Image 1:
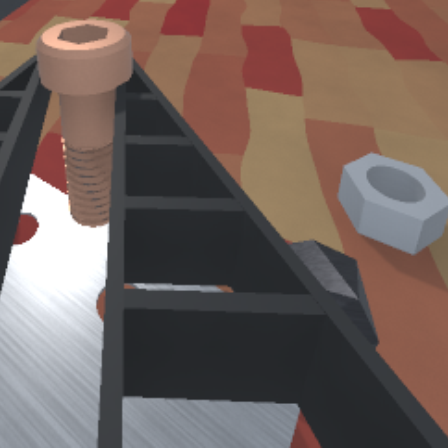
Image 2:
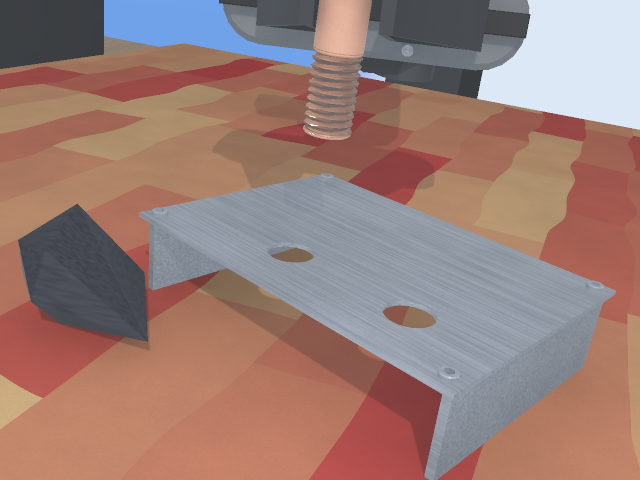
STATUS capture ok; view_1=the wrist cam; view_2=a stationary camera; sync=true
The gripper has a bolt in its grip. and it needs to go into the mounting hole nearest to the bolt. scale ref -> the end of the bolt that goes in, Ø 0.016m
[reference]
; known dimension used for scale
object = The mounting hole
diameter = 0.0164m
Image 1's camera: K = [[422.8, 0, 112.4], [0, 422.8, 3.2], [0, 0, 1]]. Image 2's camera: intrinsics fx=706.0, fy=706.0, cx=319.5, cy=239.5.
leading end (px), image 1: (95, 207)
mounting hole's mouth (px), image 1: (120, 303)
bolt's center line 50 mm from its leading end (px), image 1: (84, 53)
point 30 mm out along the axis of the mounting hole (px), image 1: (119, 235)
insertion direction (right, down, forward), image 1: [0.02, 0.94, 0.34]
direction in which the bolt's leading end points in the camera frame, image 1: [0.04, 0.95, 0.29]
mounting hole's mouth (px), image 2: (290, 252)
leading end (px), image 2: (326, 132)
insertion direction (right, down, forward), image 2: [-0.12, 0.91, 0.39]
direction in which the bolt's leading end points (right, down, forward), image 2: [-0.13, 0.89, 0.43]
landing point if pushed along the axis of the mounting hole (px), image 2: (311, 253)
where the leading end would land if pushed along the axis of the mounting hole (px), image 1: (99, 308)
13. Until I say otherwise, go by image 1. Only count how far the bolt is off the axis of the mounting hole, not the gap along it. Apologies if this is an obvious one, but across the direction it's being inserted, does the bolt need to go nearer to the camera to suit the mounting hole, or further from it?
further
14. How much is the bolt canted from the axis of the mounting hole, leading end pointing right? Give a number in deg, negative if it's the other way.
+1.2
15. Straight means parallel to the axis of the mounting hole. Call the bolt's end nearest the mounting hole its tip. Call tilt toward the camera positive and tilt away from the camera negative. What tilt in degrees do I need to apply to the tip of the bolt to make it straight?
-2.5°
